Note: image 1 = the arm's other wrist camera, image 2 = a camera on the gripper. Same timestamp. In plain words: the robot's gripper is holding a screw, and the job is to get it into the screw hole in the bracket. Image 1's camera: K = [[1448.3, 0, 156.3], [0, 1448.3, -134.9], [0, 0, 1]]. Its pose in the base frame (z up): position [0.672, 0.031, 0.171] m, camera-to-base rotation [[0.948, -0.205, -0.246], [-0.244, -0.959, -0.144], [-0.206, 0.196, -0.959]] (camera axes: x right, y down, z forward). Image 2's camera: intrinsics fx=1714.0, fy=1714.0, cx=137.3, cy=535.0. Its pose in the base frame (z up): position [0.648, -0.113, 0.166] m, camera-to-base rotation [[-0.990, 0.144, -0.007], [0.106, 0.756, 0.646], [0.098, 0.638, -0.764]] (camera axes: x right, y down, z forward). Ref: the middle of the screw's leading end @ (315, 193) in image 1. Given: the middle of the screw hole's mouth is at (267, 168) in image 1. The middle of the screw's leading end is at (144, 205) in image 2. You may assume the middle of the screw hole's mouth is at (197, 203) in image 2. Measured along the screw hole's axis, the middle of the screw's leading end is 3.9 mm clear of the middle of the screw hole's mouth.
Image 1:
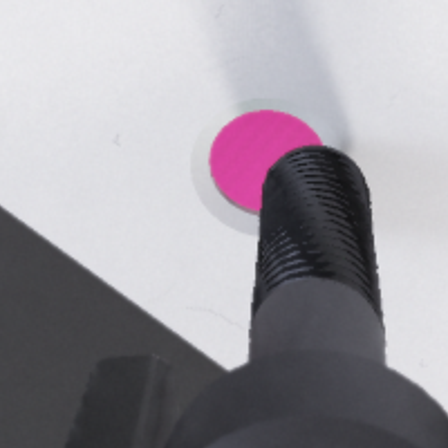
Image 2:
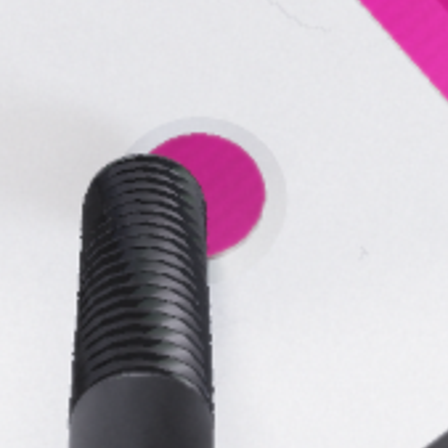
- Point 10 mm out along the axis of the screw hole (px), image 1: (265, 214)
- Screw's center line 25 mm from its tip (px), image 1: (316, 293)
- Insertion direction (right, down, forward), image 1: [0.10, -0.28, 0.95]
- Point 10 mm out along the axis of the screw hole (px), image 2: (200, 246)
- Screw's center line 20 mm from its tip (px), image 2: (142, 326)
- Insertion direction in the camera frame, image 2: [0.00, -0.56, 0.83]
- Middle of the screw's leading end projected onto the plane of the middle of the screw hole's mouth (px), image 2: (144, 189)
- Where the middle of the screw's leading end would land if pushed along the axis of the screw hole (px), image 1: (315, 176)
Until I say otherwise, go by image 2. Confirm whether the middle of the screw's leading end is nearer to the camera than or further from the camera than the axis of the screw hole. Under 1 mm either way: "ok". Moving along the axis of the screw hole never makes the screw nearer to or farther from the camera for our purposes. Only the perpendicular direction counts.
Nearer
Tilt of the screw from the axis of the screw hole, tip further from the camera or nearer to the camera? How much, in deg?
8 deg nearer
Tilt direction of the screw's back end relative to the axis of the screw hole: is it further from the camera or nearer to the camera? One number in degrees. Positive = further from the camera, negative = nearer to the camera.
8
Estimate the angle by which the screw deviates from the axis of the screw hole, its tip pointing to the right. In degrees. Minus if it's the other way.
1
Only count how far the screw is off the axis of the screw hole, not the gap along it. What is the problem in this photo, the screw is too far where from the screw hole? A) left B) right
A
